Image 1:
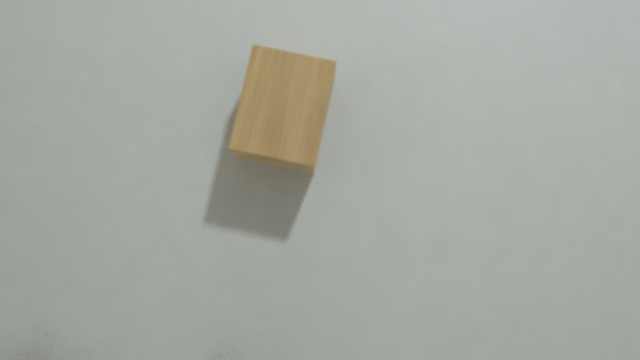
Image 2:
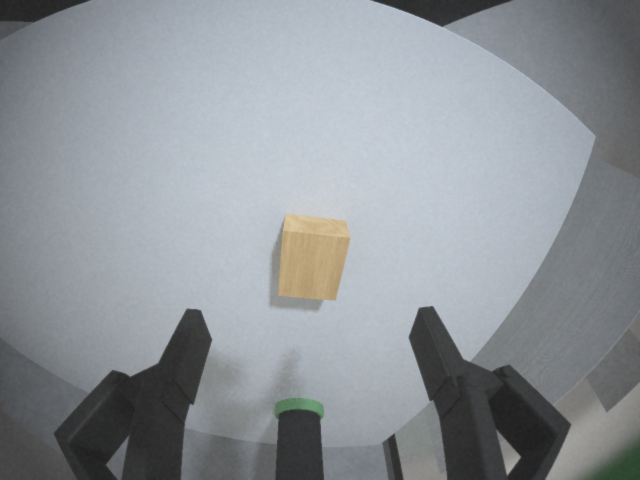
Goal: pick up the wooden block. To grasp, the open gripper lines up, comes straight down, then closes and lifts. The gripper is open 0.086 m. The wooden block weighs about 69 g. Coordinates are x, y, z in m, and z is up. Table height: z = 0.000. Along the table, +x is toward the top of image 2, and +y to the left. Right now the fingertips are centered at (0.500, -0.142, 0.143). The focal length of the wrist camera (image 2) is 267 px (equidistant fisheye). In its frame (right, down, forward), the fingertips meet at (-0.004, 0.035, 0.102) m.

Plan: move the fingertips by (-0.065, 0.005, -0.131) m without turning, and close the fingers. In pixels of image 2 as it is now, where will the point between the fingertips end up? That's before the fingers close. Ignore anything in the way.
(305, 267)

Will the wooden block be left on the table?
No
